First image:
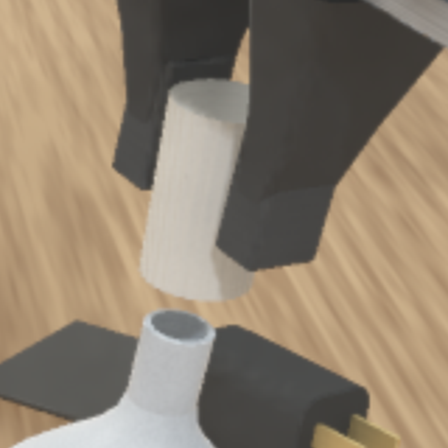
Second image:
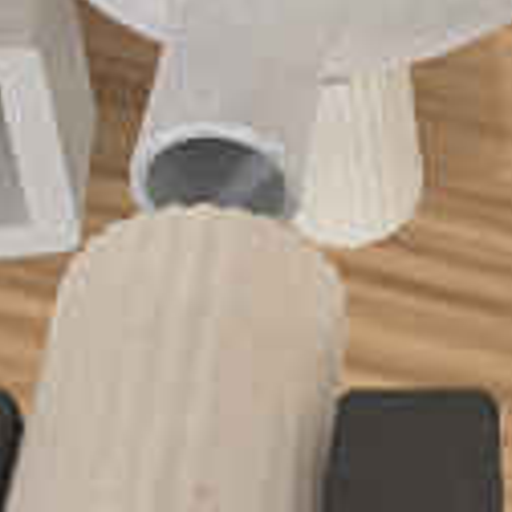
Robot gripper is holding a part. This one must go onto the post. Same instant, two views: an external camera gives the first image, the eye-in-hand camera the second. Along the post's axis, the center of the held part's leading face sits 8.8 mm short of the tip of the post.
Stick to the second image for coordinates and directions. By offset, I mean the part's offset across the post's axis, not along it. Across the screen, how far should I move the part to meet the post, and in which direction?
1 mm to the left
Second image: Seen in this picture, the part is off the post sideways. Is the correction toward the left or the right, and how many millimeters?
Toward the left, 1 mm
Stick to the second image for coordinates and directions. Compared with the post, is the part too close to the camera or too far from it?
Too far
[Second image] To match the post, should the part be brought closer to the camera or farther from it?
Closer
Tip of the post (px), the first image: (179, 325)
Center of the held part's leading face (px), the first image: (195, 275)
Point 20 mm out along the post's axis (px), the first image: (207, 216)
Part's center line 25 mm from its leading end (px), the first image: (223, 131)
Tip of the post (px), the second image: (215, 187)
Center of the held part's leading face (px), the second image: (204, 306)
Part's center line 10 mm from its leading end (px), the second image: (182, 438)
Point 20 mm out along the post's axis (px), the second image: (155, 445)
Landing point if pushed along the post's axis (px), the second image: (228, 200)
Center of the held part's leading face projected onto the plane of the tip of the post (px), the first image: (183, 322)
